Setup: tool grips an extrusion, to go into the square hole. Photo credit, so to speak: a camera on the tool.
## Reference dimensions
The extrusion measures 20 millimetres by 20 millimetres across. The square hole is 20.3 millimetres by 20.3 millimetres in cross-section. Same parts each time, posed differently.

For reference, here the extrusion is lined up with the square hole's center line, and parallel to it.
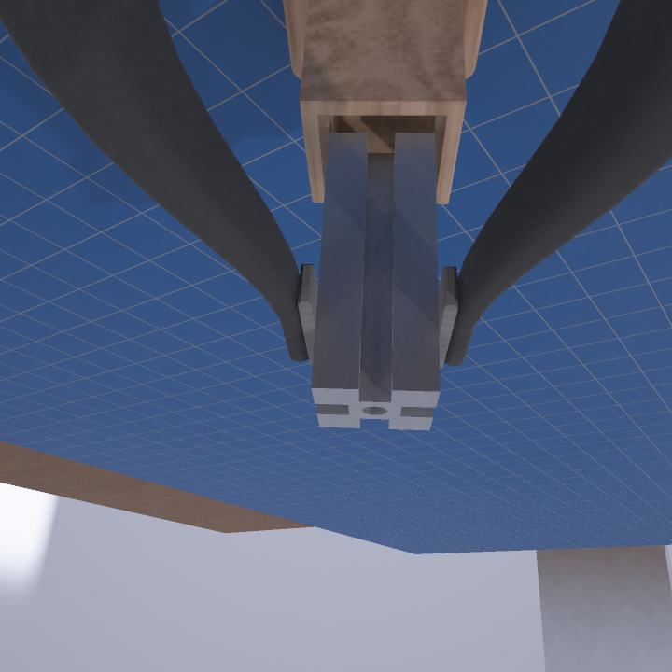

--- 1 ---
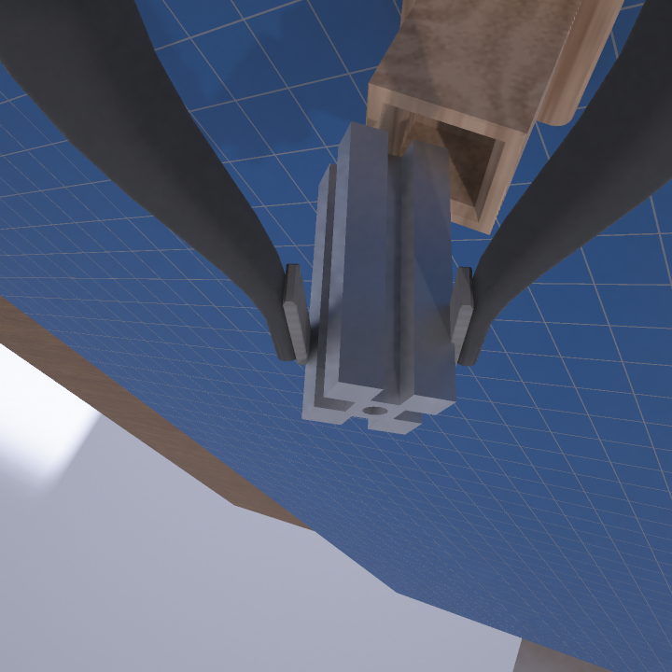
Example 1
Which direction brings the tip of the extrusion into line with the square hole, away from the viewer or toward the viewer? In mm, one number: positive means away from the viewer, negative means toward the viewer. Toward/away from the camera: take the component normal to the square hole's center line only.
-2.2

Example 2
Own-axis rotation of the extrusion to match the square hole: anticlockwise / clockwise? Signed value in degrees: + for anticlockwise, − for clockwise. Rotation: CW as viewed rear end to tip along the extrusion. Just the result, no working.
19

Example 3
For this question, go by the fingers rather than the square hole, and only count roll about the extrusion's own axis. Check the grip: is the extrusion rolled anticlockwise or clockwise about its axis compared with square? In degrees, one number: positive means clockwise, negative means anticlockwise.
21
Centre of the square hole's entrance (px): (433, 166)
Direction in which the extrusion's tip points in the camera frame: [0.05, -0.90, 0.42]

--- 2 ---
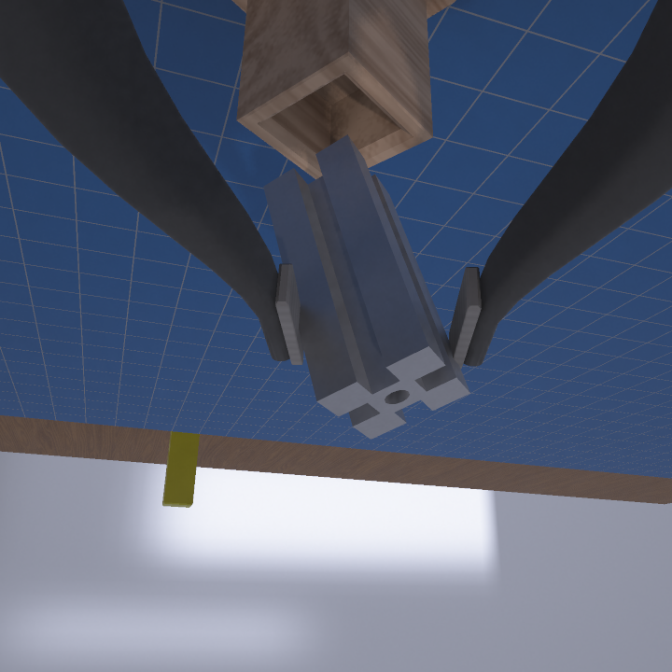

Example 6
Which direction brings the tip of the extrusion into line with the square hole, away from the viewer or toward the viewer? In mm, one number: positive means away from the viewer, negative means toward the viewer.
-1.3

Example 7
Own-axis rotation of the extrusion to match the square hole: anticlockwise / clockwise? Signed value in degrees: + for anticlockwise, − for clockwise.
11

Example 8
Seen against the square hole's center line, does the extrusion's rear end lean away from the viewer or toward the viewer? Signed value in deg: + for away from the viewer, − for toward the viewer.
-13

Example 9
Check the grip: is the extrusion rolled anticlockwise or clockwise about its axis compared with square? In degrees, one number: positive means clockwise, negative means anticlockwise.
-27
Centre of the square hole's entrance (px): (336, 130)
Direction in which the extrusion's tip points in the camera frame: [-0.23, -0.79, 0.57]

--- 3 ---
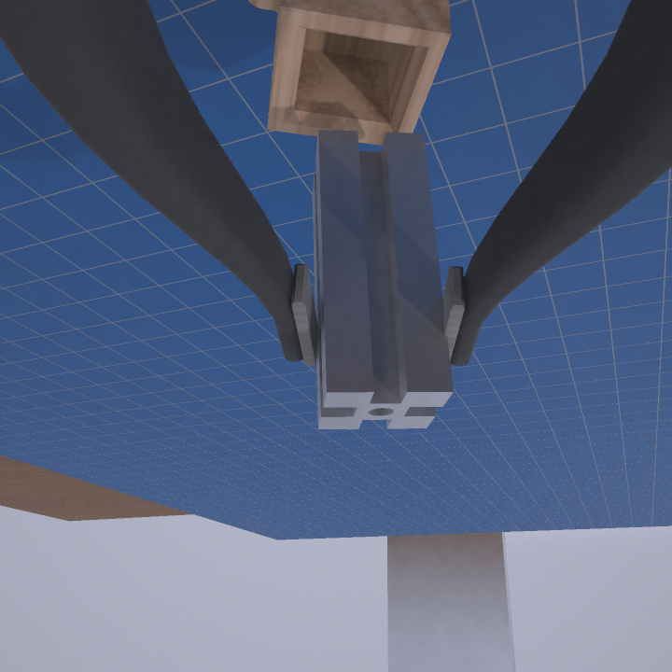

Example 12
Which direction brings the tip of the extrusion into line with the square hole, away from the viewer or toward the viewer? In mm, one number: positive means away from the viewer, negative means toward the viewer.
-9.7

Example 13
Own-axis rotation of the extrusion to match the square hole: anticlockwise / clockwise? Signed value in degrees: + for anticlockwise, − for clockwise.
-4

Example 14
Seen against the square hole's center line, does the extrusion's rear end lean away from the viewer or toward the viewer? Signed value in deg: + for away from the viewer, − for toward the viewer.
1

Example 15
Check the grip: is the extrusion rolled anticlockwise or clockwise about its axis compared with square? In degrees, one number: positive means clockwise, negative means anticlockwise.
8
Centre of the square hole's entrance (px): (350, 87)
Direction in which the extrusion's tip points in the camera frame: [-0.04, -0.91, 0.41]

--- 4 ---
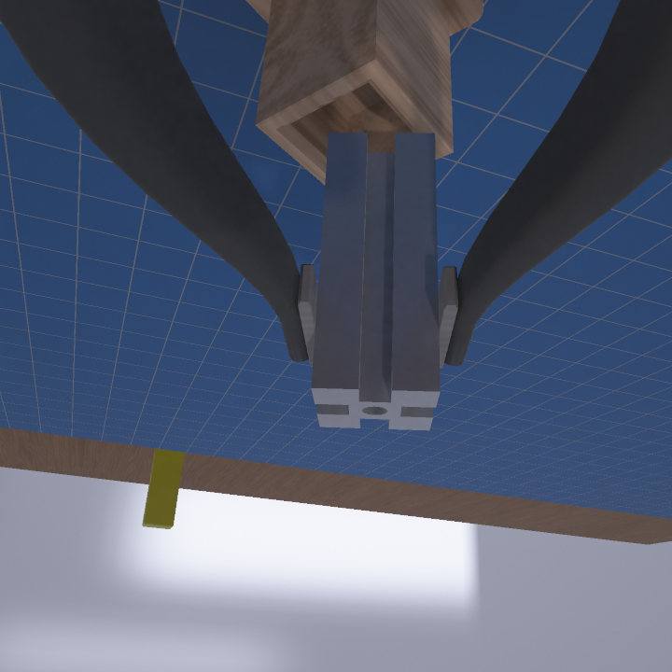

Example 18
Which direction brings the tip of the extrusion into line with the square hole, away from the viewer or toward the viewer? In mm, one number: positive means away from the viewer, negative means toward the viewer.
3.9

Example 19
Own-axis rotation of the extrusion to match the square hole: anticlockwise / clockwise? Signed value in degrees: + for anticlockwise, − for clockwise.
34

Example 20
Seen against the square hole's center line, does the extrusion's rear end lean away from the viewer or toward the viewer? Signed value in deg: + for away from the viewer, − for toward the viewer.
0

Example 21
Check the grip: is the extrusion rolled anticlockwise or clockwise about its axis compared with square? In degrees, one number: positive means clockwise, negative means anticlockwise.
0
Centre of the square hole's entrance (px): (355, 140)
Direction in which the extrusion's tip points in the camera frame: [0.05, -0.90, 0.42]

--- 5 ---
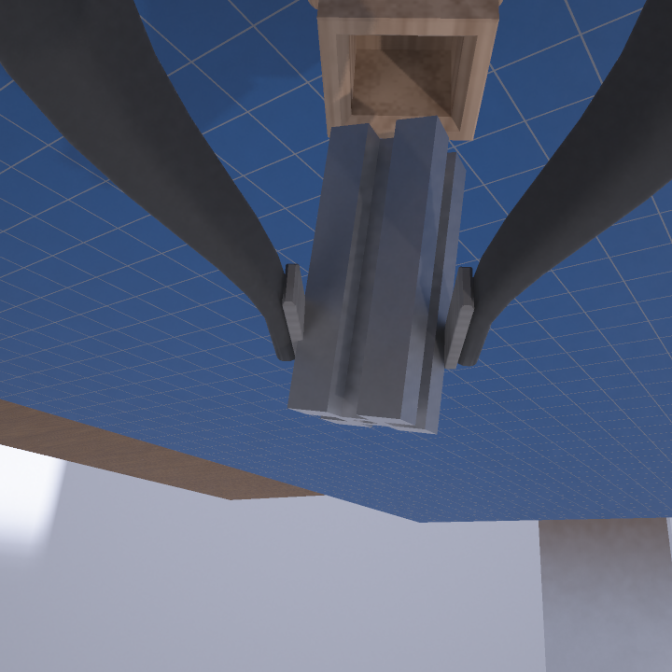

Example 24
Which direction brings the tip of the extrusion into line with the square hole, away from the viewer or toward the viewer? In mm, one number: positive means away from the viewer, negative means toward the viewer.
-4.4

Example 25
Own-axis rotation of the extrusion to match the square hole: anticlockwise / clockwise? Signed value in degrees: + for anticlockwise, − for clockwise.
-21

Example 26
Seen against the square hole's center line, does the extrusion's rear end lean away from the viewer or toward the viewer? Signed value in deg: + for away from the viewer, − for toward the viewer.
10

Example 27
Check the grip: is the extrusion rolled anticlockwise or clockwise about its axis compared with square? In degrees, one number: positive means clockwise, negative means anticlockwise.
-22
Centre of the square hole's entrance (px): (403, 86)
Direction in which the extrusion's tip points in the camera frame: [0.14, -0.97, 0.20]
